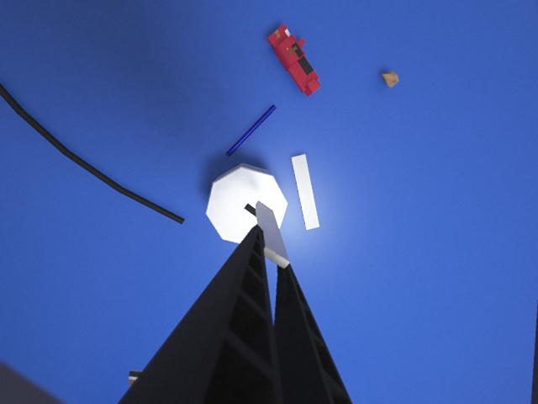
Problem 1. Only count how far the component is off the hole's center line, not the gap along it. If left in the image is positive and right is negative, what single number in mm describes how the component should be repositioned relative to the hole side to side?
+9.4 mm
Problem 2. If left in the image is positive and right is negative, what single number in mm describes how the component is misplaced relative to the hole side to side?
-9.4 mm
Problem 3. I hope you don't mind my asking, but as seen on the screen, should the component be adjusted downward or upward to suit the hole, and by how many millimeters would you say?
Downward, 10.9 mm
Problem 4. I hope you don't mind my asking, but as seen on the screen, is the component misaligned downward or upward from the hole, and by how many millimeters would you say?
Upward, 10.9 mm
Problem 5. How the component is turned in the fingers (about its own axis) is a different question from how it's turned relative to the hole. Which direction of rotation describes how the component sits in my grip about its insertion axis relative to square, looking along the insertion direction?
Counterclockwise
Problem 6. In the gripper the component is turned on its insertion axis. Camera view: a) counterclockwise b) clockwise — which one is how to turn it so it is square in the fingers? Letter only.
b
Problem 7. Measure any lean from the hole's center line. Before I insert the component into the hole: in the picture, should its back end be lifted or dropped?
Lifted
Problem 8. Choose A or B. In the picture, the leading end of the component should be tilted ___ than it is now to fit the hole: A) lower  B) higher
A
